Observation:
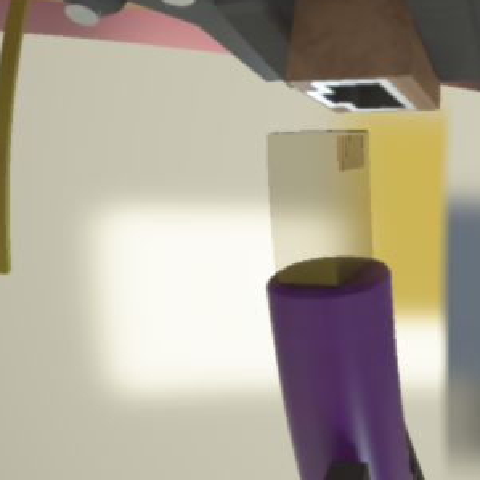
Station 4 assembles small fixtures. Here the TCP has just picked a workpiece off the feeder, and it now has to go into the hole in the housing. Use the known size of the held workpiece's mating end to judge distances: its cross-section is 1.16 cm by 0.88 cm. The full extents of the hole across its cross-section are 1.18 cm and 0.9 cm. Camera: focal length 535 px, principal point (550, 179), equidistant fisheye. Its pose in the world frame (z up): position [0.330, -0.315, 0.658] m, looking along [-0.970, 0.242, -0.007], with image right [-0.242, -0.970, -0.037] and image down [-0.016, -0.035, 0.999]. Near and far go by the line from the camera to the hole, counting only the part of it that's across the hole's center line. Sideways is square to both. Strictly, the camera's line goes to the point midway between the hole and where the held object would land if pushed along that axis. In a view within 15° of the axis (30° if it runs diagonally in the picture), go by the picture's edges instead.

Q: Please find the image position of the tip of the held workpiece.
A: (322, 131)
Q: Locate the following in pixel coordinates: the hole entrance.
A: (367, 97)
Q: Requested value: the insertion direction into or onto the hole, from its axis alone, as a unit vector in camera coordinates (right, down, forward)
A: [0.00, -0.99, 0.11]
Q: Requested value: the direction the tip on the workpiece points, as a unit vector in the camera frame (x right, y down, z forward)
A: [0.00, -1.00, -0.09]
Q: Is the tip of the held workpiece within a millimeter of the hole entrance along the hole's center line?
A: No
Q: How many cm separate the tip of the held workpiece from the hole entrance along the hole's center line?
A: 0.6 cm
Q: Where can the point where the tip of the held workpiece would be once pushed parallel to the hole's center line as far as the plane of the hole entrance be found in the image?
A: (327, 77)
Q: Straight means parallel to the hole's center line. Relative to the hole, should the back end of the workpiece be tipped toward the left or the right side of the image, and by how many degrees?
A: Toward the left side, 4 degrees
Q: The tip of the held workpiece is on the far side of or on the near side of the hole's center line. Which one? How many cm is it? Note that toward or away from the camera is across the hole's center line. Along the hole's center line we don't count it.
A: Near side, 0.7 cm
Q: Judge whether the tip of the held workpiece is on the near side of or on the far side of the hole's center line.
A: Near side
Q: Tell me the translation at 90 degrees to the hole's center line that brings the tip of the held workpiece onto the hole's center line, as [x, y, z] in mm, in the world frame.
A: [-8.8, 0.4, 0.8]
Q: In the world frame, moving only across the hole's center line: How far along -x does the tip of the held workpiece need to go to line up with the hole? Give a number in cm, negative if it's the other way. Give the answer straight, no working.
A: 0.9
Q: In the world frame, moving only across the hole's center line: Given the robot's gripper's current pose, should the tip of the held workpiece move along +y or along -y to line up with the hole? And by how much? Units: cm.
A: 0.0 cm
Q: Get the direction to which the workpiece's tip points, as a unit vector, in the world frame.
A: [0.10, 0.01, -0.99]
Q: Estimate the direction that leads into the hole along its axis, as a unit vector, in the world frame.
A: [-0.09, 0.06, -0.99]
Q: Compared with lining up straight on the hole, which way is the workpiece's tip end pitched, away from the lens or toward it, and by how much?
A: Toward the lens, 10°
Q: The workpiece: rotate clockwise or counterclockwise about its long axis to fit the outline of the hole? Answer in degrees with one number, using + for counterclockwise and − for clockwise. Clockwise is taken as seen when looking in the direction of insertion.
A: 1
